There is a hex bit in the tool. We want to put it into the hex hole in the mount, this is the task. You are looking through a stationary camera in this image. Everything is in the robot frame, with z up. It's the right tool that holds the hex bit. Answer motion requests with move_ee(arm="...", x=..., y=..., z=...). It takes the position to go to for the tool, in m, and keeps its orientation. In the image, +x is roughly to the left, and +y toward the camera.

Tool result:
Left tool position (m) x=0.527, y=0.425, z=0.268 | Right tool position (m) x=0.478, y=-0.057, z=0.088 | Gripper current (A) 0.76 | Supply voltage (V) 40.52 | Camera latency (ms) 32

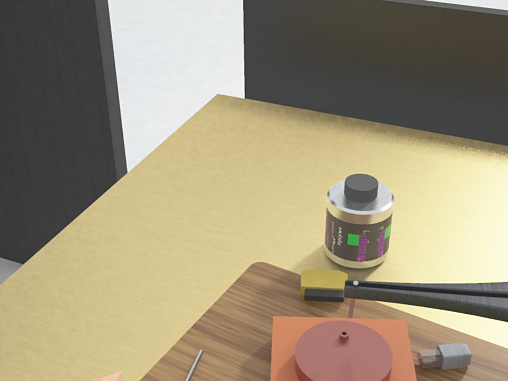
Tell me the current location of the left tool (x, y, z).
x=0.527, y=0.425, z=0.268

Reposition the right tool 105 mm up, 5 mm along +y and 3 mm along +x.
move_ee(arm="right", x=0.481, y=-0.052, z=0.193)
